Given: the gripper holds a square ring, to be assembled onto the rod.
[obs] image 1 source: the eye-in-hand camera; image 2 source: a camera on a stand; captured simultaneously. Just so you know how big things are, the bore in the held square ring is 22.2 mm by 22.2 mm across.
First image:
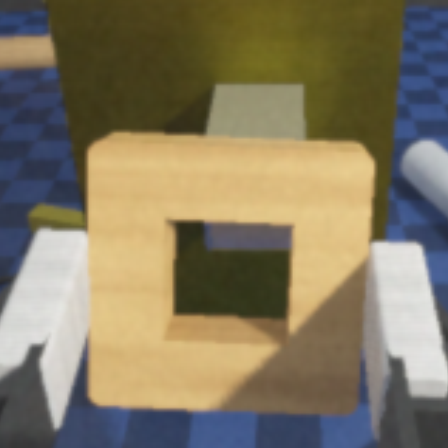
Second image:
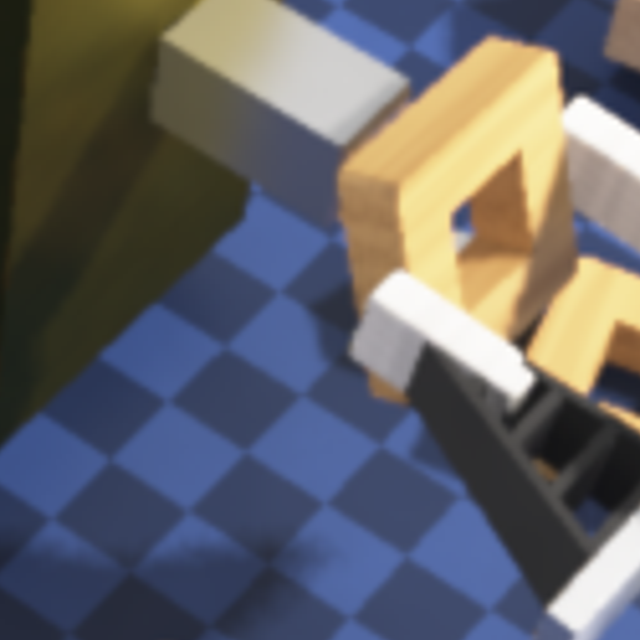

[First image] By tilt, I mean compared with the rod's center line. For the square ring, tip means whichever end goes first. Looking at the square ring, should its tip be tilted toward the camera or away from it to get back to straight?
toward
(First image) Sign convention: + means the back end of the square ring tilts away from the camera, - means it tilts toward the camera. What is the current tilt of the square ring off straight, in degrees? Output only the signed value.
-21
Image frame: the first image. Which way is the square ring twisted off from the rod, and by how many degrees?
Clockwise, 3°
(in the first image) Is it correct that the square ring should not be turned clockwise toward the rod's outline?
Yes
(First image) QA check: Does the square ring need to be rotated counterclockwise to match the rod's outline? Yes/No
Yes
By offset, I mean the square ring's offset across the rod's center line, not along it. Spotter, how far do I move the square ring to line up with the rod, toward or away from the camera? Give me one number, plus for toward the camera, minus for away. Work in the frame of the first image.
+1.6 mm
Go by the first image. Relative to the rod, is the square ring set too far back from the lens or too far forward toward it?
Too far back from the lens, 1.6 mm.
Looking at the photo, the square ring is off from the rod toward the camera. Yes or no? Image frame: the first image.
No
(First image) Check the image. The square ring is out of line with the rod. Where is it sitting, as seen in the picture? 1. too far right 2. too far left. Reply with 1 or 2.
2
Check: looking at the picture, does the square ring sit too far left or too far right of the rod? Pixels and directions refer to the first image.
Too far left
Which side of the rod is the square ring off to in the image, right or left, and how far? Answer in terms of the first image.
Left, 3.5 mm
